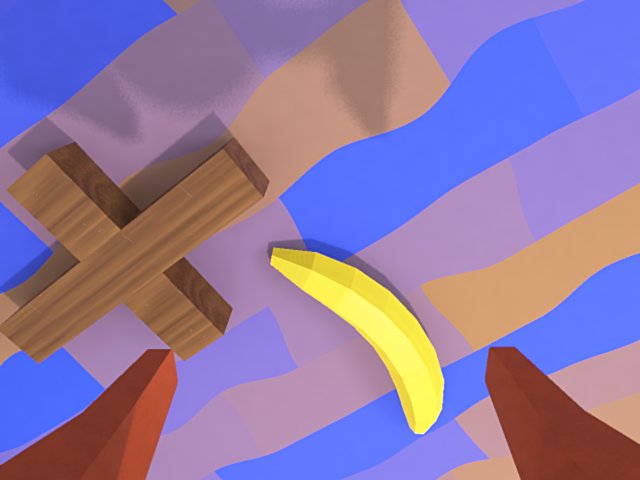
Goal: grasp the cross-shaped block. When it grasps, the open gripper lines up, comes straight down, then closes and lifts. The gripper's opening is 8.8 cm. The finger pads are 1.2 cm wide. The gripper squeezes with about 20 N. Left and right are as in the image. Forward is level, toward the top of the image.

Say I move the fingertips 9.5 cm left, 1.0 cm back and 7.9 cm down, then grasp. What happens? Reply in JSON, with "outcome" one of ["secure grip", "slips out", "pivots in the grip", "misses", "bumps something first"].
{"outcome": "misses"}

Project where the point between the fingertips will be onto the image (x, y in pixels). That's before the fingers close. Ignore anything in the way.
[115, 267]
